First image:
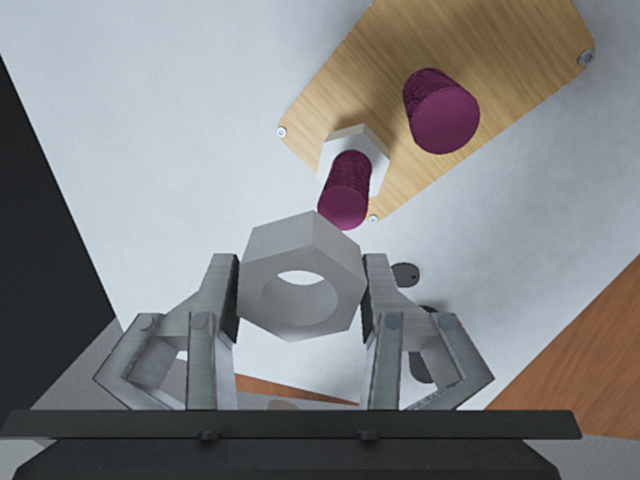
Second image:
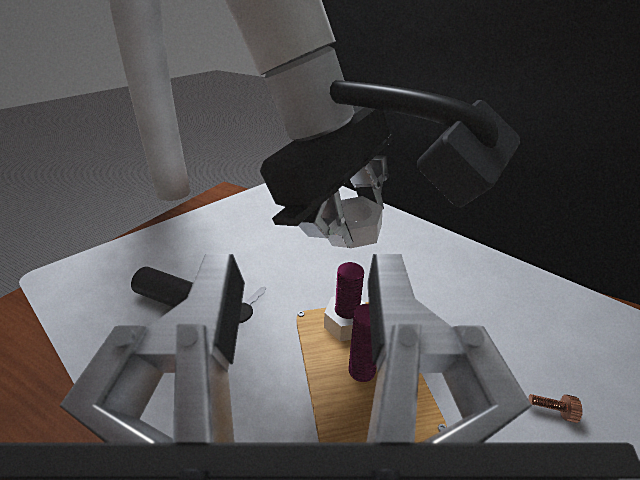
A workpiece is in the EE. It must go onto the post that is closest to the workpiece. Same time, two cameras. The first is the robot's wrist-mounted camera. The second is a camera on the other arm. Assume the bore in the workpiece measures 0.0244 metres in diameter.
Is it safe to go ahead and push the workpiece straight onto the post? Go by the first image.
Not yet. Tilt the workpiece's rear end 10° left and 4° away from the camera, pivoting on its leading end. Move the workpiece 10 mm right and 6 mm towards the camera. Then push it straight on.
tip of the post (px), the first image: (341, 210)
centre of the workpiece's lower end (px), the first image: (302, 260)
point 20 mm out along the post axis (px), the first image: (335, 235)
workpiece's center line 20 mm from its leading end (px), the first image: (299, 299)
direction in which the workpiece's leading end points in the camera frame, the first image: [0.00, -0.56, 0.83]
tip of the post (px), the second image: (350, 269)
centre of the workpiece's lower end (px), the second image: (356, 230)
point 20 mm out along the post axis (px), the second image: (352, 251)
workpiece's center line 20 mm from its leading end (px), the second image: (356, 212)
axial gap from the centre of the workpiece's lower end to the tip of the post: 33 mm
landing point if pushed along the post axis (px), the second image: (353, 262)
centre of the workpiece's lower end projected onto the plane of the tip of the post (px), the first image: (318, 215)
